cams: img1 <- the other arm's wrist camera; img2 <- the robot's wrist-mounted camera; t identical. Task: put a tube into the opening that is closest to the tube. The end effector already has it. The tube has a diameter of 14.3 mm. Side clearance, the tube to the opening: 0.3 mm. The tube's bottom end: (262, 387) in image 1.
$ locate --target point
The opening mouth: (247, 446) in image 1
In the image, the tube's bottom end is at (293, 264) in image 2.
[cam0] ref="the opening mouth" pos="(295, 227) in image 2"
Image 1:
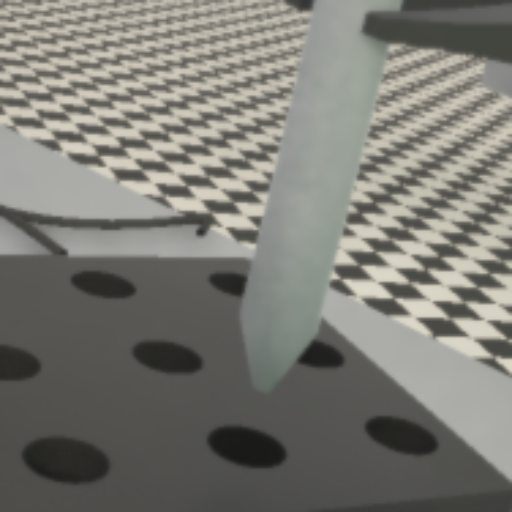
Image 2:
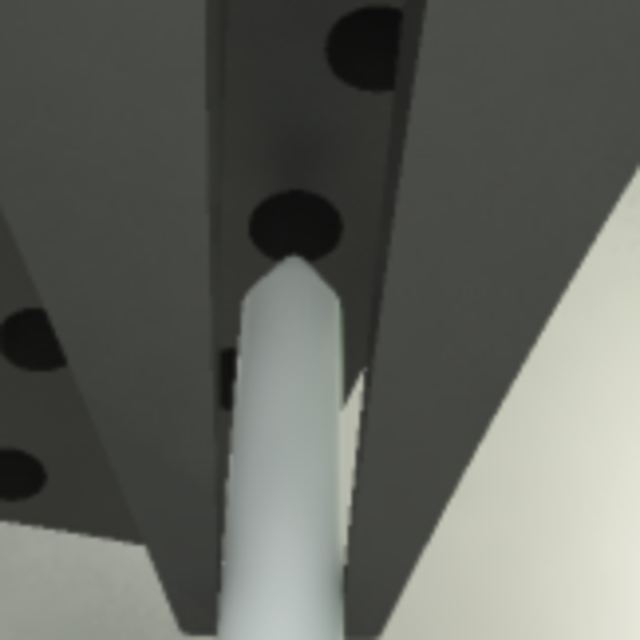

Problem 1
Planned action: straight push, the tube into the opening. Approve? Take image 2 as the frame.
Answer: Yes. It's lined up and straight, so slide it straight in.
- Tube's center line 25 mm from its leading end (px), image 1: (294, 259)
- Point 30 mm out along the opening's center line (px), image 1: (283, 295)
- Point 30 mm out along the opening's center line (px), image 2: (290, 333)
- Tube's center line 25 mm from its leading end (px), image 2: (289, 359)
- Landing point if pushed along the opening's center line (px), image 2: (295, 226)
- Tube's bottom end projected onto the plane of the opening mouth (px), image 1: (248, 446)
